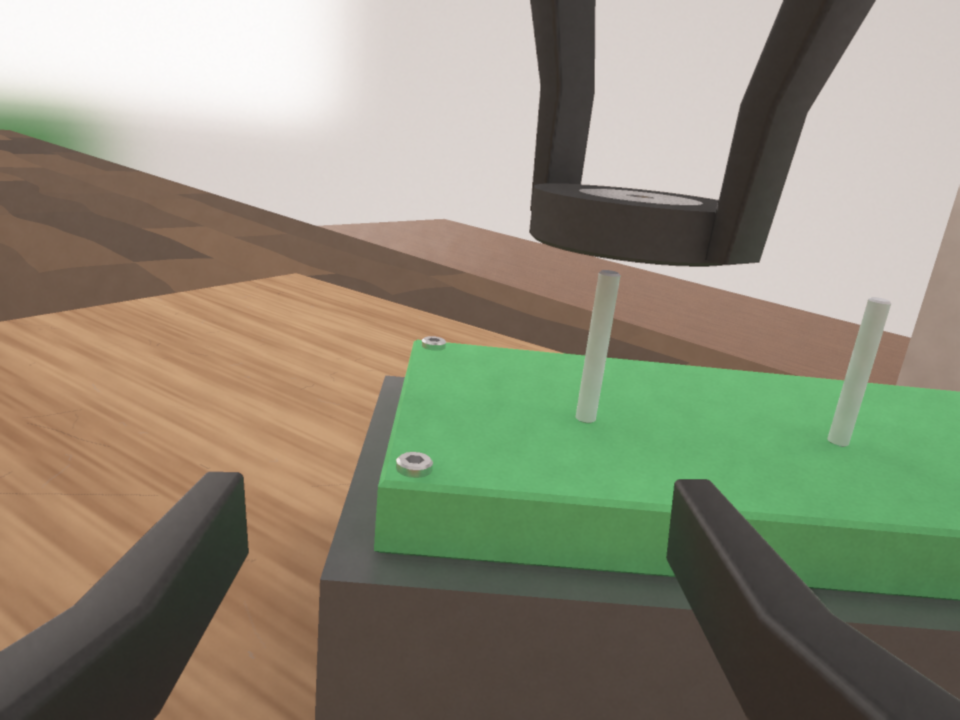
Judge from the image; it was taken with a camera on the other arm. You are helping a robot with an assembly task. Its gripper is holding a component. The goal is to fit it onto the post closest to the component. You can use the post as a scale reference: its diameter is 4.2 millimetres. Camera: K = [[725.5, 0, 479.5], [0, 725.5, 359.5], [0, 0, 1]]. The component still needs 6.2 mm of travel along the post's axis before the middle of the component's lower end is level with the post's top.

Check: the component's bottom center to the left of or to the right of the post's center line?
right

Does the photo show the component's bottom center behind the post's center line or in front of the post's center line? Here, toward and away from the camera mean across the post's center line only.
in front

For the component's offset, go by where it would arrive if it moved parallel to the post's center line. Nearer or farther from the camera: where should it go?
farther

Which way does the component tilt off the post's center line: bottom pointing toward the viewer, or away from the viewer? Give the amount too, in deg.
1° toward

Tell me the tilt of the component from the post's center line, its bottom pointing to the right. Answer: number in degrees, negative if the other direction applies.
+1
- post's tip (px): (609, 271)
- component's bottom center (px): (632, 245)
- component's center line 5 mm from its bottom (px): (636, 219)
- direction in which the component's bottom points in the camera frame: [-0.09, 0.95, 0.31]
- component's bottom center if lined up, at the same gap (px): (615, 240)
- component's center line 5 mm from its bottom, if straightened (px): (637, 219)
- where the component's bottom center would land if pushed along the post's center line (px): (626, 278)
